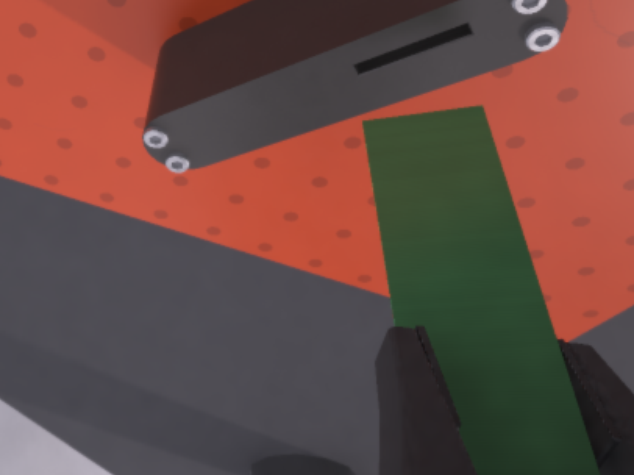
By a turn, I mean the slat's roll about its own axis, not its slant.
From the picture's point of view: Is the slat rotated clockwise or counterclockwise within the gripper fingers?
counterclockwise

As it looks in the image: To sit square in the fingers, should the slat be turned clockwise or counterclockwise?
clockwise
